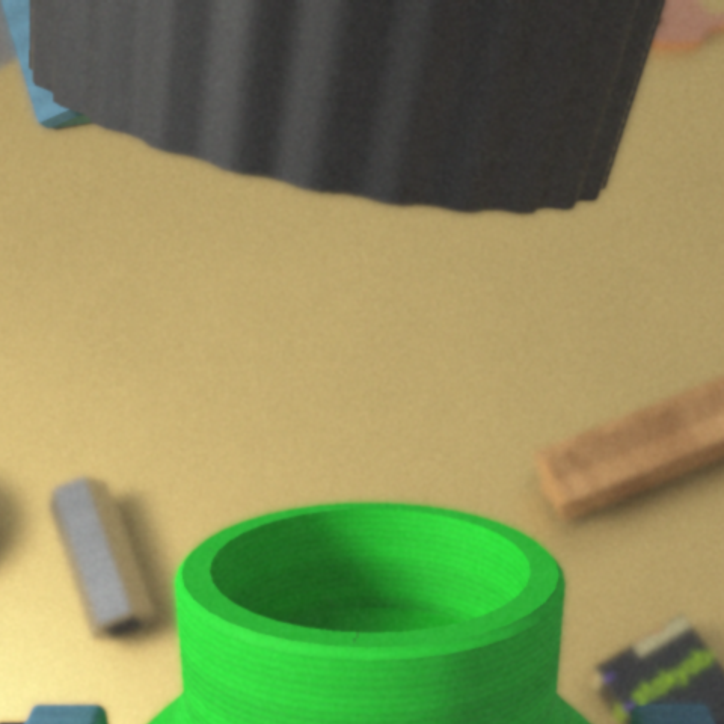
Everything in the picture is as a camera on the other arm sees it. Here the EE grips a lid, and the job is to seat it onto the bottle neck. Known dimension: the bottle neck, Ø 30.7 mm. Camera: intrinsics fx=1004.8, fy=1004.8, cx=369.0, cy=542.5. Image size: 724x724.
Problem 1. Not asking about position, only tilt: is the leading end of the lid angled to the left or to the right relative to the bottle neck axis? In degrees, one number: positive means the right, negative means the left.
-10.8

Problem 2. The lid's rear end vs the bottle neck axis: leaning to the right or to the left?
right

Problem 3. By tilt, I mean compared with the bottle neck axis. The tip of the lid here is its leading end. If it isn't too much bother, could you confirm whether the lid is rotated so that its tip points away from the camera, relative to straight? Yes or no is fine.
Yes

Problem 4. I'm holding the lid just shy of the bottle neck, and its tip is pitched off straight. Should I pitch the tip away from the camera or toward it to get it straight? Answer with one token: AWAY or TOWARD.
TOWARD

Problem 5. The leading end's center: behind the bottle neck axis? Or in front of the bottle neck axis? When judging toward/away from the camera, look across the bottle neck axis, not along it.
in front

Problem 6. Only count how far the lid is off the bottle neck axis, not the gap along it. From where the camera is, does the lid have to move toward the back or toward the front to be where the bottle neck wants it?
back

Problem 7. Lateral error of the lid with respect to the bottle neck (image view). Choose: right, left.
Left
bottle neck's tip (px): [370, 561]
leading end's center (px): [329, 115]
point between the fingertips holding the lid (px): [369, 31]
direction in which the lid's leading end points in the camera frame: [-0.19, 0.81, 0.55]
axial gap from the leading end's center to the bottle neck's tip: 33 mm
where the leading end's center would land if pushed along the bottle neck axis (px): [334, 573]
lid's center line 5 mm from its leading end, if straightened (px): [328, 29]
